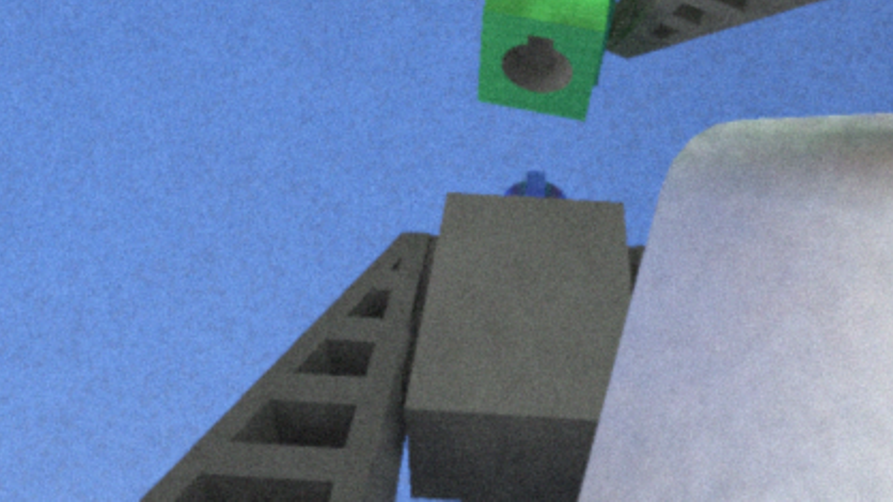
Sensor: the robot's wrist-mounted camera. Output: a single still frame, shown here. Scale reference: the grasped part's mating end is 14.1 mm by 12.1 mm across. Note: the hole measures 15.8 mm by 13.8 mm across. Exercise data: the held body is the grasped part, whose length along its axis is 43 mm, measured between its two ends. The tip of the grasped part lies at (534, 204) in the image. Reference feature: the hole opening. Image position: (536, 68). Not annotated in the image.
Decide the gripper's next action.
Tilt the grasped part's rear end 5 degrees to the left and 13 degrees away from the viewer, pivoting on its tip. Roll it 4 degrees clockwise, as seen from its rear end. Move the grasped part 4.5 mm to the left and 8.3 mm toward the viewer. Then guide it straight in.
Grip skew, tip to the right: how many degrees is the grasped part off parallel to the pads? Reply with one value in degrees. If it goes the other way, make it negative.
0
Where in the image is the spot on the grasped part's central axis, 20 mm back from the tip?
(529, 302)
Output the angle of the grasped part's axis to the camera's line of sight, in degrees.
45
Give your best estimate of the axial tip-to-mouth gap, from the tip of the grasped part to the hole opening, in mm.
23.3
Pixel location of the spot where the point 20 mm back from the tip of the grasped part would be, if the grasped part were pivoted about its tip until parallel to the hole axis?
(513, 317)
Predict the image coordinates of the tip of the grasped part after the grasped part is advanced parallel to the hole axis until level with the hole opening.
(554, 100)
